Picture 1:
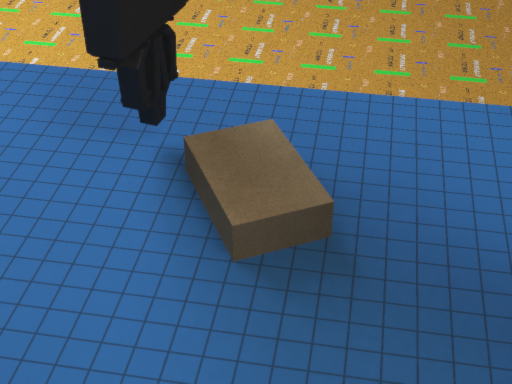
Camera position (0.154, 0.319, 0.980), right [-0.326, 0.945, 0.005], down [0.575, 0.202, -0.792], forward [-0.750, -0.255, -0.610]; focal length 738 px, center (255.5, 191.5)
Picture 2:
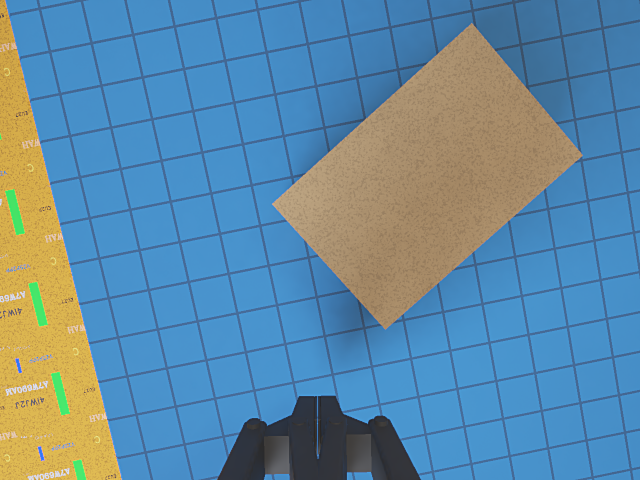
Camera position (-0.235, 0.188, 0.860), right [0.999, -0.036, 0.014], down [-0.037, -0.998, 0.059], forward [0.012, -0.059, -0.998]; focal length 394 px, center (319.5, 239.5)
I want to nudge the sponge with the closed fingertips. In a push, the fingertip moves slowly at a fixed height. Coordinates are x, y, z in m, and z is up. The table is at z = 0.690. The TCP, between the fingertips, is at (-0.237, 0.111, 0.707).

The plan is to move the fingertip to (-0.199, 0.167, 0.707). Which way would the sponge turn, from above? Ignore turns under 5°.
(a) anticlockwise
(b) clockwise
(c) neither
a

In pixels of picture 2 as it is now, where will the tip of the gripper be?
(409, 266)
